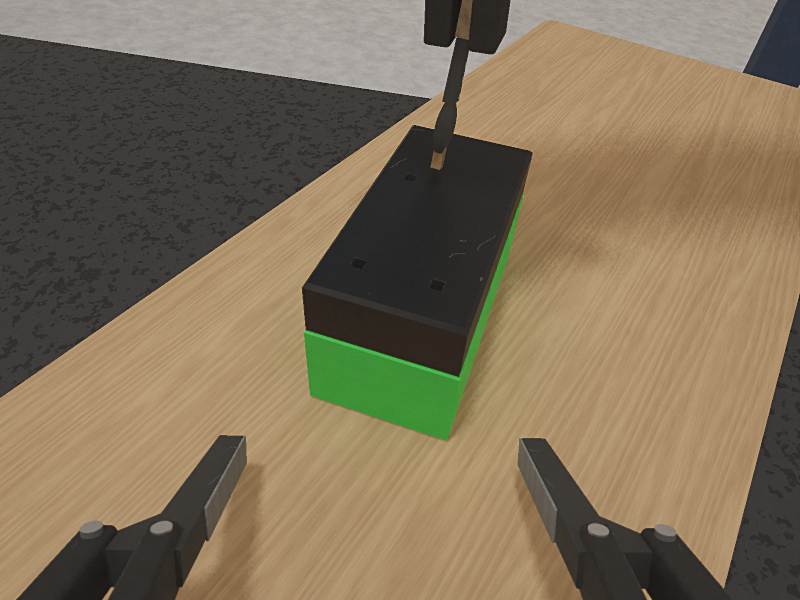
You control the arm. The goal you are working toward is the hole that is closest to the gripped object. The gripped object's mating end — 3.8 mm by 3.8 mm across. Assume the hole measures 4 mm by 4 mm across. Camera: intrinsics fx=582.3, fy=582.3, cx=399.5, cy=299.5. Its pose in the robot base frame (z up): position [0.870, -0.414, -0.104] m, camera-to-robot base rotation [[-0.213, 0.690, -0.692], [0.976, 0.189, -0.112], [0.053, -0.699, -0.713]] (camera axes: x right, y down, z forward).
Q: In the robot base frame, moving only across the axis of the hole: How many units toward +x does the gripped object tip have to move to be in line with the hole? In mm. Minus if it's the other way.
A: 6

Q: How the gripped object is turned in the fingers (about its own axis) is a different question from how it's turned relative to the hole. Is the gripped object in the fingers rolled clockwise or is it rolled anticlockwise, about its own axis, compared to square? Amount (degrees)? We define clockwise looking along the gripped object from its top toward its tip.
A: Unclear from this view: probably between 6 degrees clockwise and 34 degrees anticlockwise. I'd look again from closer, or from another side.

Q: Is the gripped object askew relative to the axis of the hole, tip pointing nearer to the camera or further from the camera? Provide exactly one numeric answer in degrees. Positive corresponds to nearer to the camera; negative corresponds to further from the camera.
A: 14

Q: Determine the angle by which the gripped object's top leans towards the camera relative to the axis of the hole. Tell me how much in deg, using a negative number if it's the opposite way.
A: -14
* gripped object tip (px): (436, 167)

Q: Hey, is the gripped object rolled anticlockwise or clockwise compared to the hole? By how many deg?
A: Hard to tell from this view: probably between 12 degrees clockwise and 29 degrees anticlockwise. I'd look again from closer, or from another side.
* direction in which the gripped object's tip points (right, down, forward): [-0.17, 0.84, 0.52]

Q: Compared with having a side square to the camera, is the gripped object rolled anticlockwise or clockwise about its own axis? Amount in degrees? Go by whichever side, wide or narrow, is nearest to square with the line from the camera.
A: Unclear from this view: somewhere between 21 degrees clockwise and 20 degrees anticlockwise. I'd look again from closer, or from another side.

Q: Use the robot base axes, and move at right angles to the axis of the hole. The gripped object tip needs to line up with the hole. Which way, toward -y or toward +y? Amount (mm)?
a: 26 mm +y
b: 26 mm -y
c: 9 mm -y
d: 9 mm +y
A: c
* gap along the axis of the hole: 2 mm

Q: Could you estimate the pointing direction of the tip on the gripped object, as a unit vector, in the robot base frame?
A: [0.25, -0.07, -0.97]

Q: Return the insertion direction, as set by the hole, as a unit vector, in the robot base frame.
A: [0.00, 0.00, -1.00]

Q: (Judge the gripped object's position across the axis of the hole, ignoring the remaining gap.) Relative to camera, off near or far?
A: Far

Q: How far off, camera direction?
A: 4 mm too far from the camera.

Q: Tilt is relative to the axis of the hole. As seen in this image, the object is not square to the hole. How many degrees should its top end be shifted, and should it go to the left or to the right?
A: 6 degrees, to the left

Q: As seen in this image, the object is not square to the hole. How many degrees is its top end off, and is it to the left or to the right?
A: 6 degrees, to the right
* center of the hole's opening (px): (410, 177)

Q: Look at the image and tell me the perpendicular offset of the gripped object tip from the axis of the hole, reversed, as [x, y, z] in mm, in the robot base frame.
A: [5.7, -8.6, 0.0]
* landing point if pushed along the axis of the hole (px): (435, 173)
